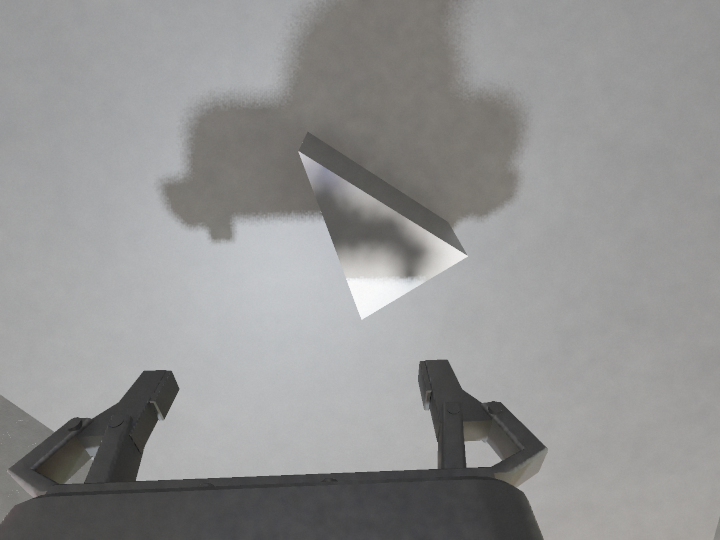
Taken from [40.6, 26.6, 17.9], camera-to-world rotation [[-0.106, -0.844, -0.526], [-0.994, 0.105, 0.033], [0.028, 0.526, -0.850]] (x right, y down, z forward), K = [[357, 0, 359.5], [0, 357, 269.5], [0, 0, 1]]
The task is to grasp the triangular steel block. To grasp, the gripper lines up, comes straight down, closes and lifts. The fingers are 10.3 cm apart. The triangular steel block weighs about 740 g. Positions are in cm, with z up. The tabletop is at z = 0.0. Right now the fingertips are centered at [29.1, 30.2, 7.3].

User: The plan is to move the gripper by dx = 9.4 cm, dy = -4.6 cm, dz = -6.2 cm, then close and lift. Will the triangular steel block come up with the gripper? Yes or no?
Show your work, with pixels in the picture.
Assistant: Open fingertips: [258, 106] and [496, 99]
Their height above the table: 1.1 cm
Way in: clear.
Between the pads: nothing. They close 0.7 cm to the side of it.
Answer: No

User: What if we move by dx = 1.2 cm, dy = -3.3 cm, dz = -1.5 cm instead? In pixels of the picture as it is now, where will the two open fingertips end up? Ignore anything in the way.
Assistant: [252, 326] and [485, 318]

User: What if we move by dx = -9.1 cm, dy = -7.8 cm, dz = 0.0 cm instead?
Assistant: [376, 478] and [561, 471]

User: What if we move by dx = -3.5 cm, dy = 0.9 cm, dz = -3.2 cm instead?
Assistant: [207, 378] and [393, 371]

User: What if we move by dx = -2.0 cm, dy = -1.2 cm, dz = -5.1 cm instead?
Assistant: [246, 331] and [424, 324]

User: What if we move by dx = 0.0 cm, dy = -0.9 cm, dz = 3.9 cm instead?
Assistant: [154, 469] and [465, 457]

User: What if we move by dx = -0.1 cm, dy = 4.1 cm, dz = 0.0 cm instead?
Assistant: [82, 389] and [322, 380]
